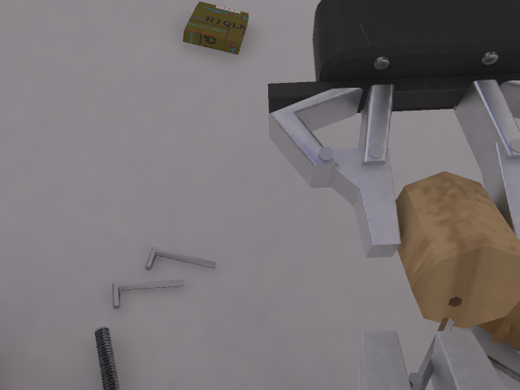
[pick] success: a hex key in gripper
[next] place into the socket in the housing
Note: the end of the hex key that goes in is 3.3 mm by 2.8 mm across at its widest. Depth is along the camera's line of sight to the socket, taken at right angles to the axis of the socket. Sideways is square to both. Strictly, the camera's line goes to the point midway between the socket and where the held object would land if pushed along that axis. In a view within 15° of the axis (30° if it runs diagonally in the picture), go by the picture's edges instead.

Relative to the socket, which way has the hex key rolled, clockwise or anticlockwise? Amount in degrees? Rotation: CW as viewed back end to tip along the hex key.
Hard to tell from this view: probably between 15.0 deg clockwise and 13.0 deg anticlockwise. A closer look or another angle would help.
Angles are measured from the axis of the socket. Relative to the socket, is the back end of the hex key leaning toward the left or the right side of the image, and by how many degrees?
Toward the left side, 29.9 degrees
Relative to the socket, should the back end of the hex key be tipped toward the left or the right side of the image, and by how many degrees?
Toward the right side, 29.9 degrees
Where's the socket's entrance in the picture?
x=455, y=302
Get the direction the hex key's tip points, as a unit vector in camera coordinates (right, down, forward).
[0.54, -0.48, 0.69]
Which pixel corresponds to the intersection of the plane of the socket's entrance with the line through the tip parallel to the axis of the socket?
x=440, y=302
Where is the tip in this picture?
x=448, y=321
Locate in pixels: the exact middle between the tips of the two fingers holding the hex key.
x=413, y=354
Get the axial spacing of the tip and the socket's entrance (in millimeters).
6.8 mm
